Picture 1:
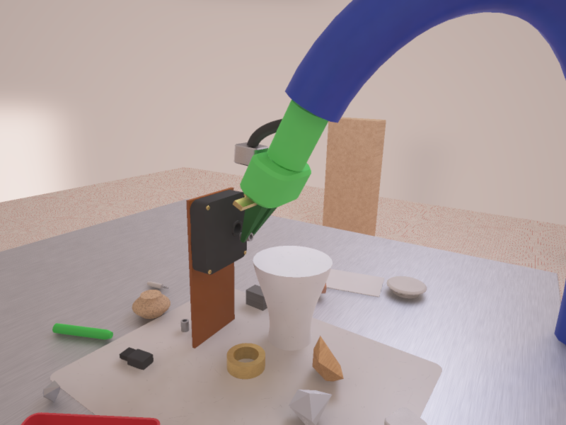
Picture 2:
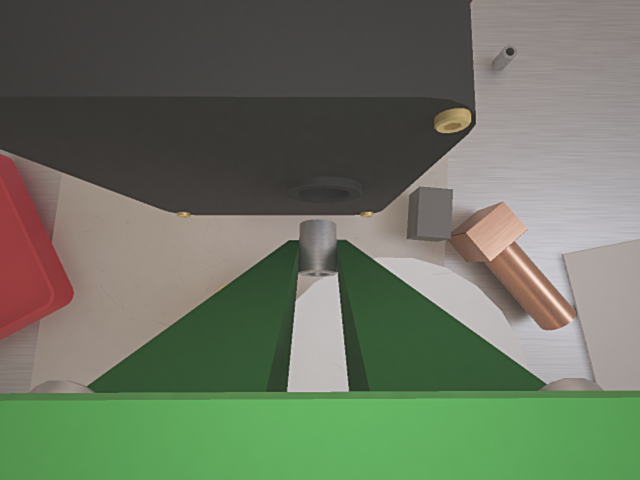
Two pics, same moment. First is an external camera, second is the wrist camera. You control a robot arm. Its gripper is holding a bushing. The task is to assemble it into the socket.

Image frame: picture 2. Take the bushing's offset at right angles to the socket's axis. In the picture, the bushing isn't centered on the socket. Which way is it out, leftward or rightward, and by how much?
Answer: Leftward, 2 mm
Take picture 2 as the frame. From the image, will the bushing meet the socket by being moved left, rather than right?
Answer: No
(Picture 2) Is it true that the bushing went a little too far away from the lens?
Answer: Yes
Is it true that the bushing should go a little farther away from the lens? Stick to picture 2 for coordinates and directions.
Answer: No
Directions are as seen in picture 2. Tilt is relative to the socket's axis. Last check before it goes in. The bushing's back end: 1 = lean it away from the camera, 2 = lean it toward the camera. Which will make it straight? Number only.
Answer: 1
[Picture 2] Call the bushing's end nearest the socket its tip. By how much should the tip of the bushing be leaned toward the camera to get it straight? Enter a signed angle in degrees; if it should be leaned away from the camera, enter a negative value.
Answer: 10°
